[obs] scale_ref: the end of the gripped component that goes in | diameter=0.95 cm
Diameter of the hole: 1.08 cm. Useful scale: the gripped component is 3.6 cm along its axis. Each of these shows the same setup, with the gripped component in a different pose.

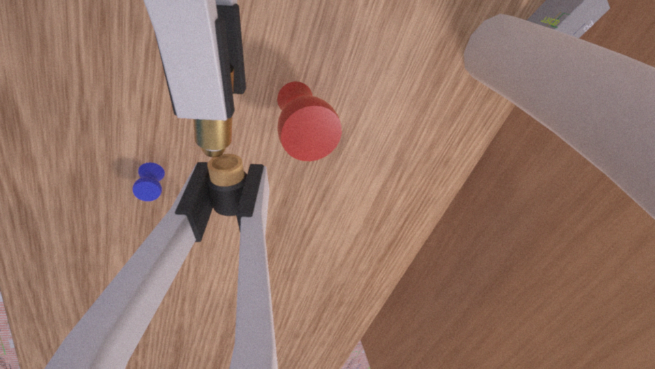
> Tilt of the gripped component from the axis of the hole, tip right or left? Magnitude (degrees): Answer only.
Left, 8 degrees
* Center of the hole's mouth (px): (225, 162)
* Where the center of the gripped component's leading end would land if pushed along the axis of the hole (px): (215, 162)

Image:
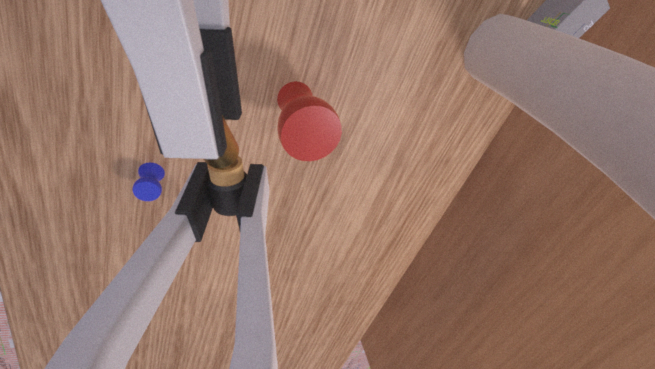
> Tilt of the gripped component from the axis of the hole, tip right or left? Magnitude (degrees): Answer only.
Right, 11 degrees
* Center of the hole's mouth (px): (225, 162)
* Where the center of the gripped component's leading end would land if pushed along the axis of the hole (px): (226, 165)

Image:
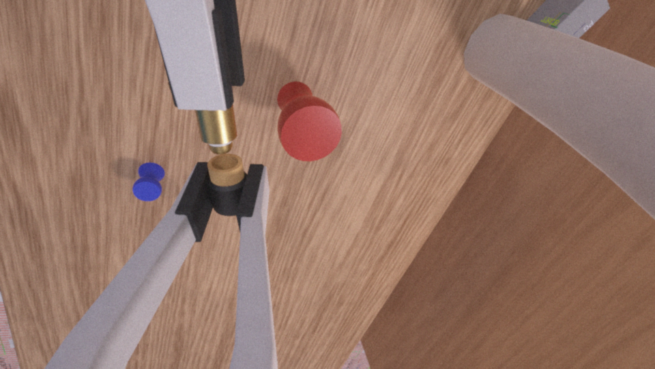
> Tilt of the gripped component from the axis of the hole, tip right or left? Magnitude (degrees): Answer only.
Left, 1 degree
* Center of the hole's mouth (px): (225, 162)
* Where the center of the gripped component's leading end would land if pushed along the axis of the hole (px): (223, 162)

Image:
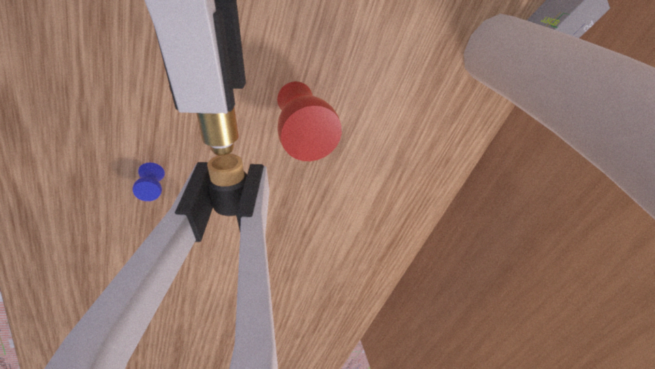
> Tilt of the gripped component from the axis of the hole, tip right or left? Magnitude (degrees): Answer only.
0 degrees
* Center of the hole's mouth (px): (225, 162)
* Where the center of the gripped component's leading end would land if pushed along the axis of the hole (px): (225, 162)

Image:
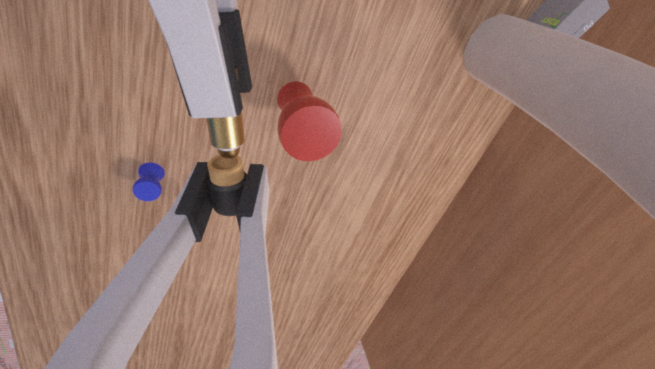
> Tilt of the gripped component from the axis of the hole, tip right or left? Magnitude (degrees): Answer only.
Left, 1 degree
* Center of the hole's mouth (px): (225, 162)
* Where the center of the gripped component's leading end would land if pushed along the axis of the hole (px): (229, 154)

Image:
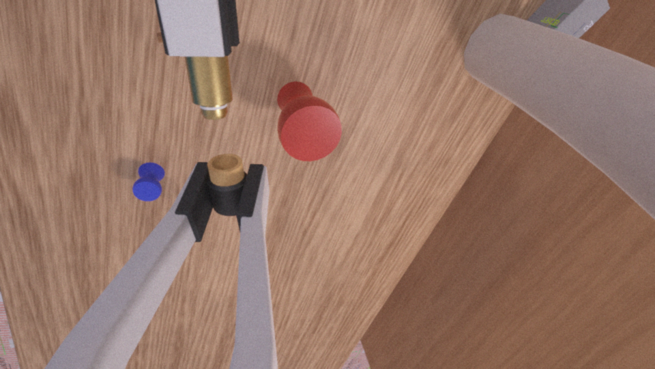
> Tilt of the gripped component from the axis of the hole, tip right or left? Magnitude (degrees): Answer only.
Left, 2 degrees
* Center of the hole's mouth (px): (225, 162)
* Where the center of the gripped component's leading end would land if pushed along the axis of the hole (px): (224, 166)

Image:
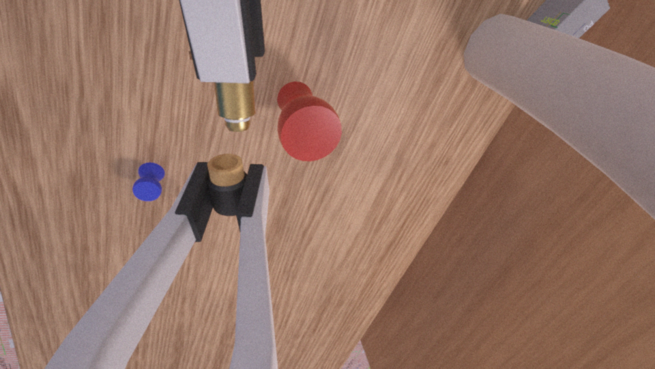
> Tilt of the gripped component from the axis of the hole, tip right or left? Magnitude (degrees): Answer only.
Left, 3 degrees
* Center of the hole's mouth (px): (225, 162)
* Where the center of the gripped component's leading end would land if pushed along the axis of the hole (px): (243, 162)

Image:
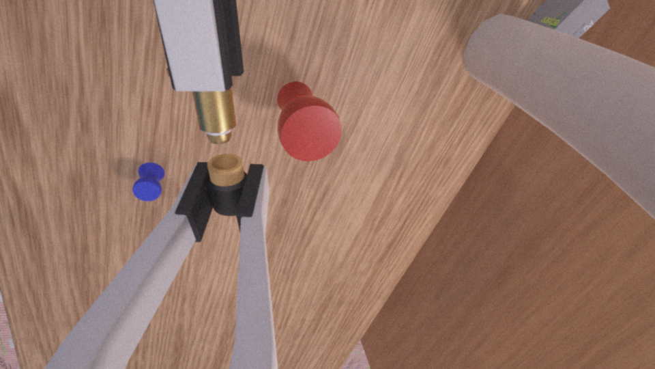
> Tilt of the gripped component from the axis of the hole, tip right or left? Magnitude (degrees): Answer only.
Left, 1 degree
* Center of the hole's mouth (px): (225, 162)
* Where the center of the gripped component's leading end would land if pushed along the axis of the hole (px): (224, 162)
